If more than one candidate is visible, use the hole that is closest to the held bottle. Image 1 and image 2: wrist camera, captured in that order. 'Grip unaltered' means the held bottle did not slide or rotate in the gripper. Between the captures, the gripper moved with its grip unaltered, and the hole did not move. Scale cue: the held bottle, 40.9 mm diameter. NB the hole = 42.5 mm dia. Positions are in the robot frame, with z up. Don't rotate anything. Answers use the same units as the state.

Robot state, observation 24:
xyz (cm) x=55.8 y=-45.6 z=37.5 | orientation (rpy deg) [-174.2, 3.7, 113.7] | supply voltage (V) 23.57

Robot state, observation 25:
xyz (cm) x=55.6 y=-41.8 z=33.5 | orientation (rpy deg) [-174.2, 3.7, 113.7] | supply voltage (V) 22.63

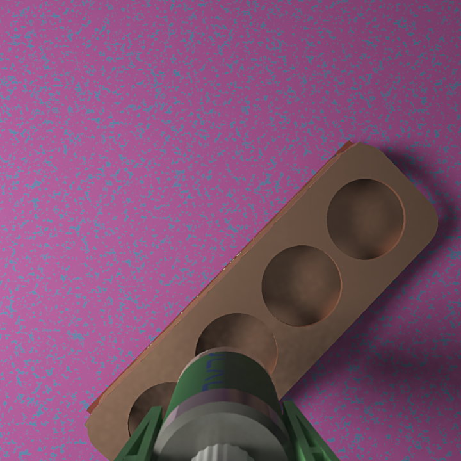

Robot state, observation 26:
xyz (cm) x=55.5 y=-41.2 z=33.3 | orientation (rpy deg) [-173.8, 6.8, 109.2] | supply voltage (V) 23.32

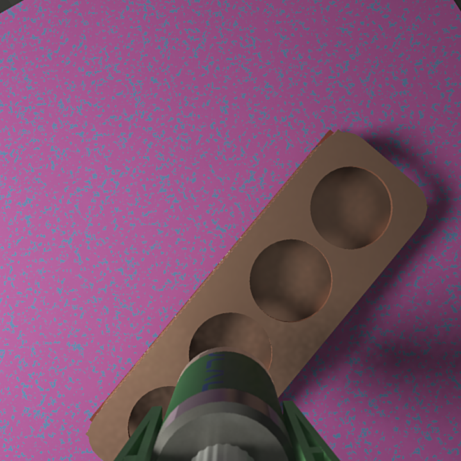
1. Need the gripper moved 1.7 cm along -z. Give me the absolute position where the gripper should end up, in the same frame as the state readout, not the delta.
x=55.5 y=-41.2 z=31.6
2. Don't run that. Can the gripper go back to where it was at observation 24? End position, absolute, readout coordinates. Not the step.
x=55.8 y=-45.6 z=37.5
